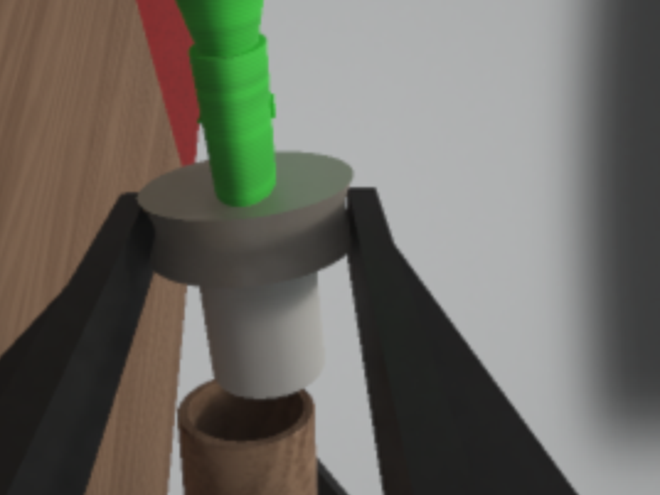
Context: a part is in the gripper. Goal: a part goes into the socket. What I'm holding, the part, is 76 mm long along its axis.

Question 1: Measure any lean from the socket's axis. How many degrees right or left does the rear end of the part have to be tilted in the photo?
5° right.
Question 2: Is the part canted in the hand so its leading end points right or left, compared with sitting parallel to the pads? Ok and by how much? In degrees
5 degrees right
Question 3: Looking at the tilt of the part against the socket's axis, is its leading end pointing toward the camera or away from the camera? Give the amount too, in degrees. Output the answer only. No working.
0 degrees
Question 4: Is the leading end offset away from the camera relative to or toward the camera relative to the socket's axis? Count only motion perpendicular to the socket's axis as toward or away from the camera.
toward
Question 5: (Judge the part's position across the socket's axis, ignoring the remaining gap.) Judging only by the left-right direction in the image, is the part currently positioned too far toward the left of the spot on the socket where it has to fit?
No
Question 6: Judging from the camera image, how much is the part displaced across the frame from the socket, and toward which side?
5 mm toward the right
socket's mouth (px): (246, 407)
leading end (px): (269, 368)
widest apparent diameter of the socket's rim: 116 px
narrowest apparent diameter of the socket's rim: 64 px
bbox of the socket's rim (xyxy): [188, 377, 303, 441]
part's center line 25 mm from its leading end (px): (254, 248)
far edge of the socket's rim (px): (245, 377)
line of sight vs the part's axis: 60 degrees
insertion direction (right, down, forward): [0.02, 0.93, 0.36]
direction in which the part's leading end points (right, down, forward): [0.10, 0.92, 0.37]
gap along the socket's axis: 10 mm
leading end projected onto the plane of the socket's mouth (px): (271, 413)
